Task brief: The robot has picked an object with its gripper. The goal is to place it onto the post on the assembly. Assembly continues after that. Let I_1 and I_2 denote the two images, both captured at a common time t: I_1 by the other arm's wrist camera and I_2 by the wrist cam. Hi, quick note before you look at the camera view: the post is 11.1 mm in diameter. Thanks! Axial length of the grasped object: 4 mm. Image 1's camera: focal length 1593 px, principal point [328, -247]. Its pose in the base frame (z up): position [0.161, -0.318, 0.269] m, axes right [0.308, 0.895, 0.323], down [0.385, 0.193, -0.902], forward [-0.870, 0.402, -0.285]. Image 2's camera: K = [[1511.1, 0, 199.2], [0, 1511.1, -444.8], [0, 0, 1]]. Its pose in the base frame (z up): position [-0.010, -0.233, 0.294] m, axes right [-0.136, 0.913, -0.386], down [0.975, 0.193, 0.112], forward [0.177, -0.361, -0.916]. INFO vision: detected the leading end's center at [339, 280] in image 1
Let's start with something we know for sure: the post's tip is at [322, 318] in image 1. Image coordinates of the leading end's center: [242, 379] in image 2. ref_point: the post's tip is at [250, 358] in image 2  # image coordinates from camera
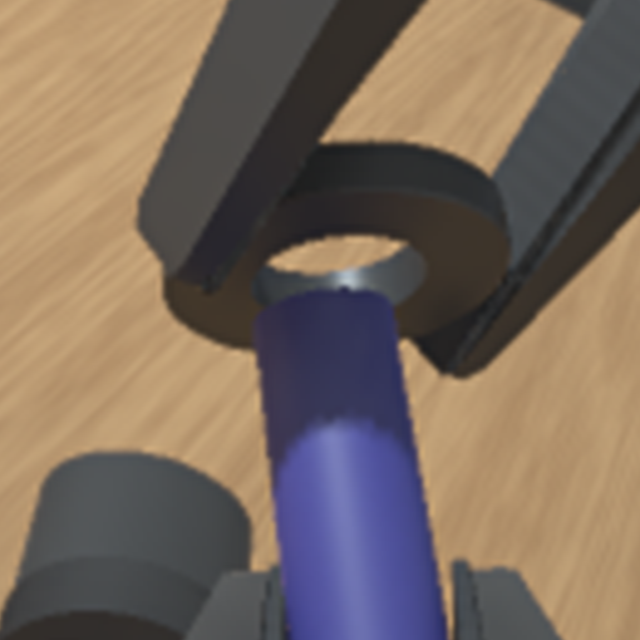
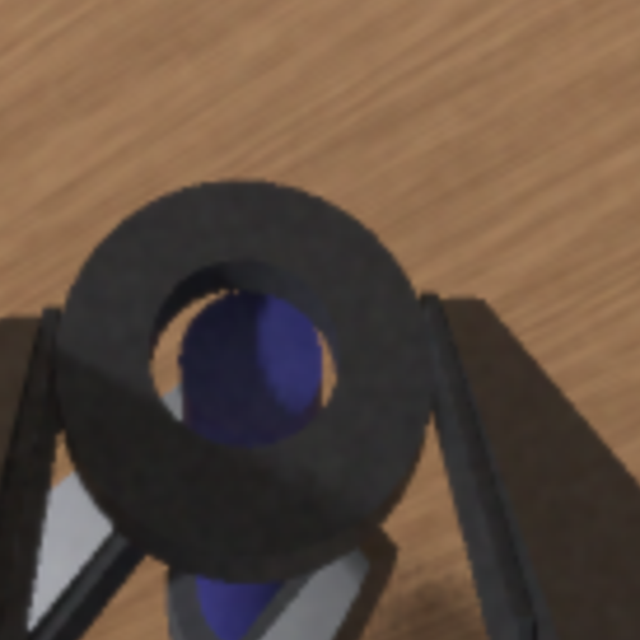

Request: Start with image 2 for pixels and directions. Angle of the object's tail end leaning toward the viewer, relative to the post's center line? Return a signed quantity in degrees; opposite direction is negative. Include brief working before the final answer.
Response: Leading end at [242, 379]
10 mm back along its center line: [245, 303]
If it were straight, that would be at [239, 303]
The difference has a component of 0.6 px toward the viewer
At about 13.57 px/mm, that's 0.6 / 13.57 = 0.0 mm
Its tail end leans asin(0.0 / 10) = 0° that way
Answer: 0
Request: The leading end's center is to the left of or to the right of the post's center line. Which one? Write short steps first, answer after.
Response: Leading end at [242, 379], post at [250, 358]
Gap along the axis ≈ 1.9 mm
Pushed straight on, it lands at [243, 392]
Its miss has a component of 8.6 px to the left
Scale that way ≈ 13.18 px/mm
Offset = 8.6 / 13.18 = 0.7 mm
Answer: left
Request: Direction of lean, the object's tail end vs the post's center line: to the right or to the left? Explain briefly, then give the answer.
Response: Leading end at [242, 379]
10 mm back along its center line: [245, 303]
If it were straight, that would be at [239, 303]
The difference has a component of 6.3 px to the right
At about 14.12 px/mm, that's 6.3 / 14.12 = 0.4 mm
Its tail end leans asin(0.4 / 10) = 2° that way, so its leading end points to the left
Answer: right
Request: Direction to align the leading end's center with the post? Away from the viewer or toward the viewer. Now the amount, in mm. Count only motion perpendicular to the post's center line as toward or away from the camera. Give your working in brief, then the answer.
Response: Image 2: leading end at [242, 379], post at [250, 358]
Image 1: leading end at [339, 280], post at [322, 318]
Let g be the gap along the axis, d the offset away from image 2's camera, and s the offset to the right in image 2
s ≈ -0.6 mm
In image 2 it looks -1.4 mm out along the axis: 0.48 g + 0.88 d = -1.4
In image 1 it looks 2.6 mm out along the axis: 0.92 g - 0.23 d - 0.31 s = 2.6
Solving: g = 2.0 mm, d = -2.7 mm
Answer: 2.7 mm away
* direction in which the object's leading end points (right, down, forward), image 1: [0.11, 0.71, -0.69]
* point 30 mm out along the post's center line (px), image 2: [240, 109]
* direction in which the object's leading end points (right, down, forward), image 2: [-0.01, 0.84, 0.55]
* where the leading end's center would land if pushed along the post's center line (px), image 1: [343, 303]
